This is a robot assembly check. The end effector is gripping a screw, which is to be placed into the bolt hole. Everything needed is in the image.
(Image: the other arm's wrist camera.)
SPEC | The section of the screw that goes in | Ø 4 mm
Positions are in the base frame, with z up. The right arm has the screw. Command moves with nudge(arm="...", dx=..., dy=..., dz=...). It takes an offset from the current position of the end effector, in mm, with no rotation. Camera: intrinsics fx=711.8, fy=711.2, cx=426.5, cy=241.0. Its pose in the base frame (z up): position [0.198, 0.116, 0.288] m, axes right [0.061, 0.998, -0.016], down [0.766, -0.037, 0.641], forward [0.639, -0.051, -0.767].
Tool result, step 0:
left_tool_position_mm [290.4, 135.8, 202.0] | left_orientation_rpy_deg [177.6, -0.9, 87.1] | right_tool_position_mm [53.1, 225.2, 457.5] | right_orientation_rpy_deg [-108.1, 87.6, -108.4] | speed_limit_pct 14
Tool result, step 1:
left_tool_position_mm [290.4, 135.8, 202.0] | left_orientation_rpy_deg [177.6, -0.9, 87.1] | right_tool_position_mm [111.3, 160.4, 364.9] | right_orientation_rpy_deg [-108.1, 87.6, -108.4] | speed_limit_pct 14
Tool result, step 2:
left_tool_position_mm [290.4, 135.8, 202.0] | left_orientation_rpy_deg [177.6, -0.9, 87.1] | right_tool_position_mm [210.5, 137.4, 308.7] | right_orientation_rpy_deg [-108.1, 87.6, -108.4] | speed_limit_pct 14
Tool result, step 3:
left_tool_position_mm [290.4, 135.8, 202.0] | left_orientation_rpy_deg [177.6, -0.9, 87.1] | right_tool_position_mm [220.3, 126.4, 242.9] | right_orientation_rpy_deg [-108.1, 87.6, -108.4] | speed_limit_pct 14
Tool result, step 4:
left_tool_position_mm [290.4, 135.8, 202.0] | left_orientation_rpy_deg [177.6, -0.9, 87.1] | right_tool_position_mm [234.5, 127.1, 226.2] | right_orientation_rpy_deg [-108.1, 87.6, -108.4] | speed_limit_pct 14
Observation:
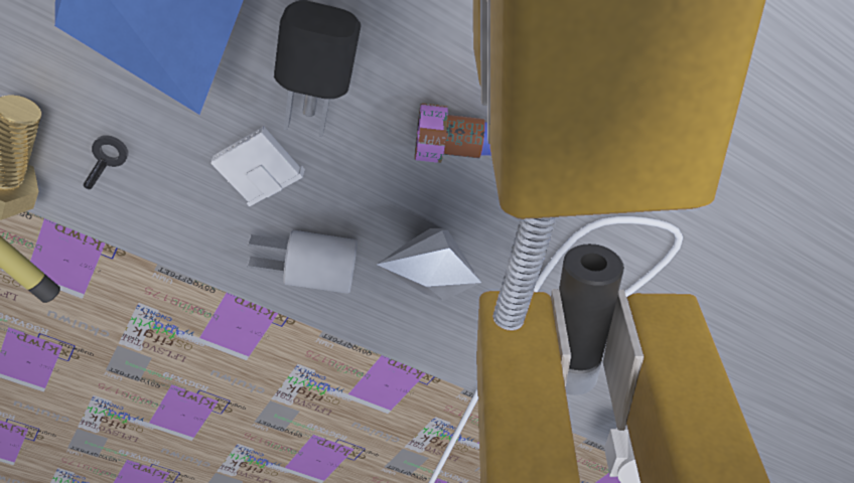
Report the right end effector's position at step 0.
[53.1, 225.2, 457.5]

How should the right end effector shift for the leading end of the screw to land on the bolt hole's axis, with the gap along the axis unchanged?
nudge(arm="right", dx=-0.1, dy=16.2, dz=-23.4)

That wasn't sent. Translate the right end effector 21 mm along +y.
nudge(arm="right", dx=0.0, dy=21.0, dz=0.0)
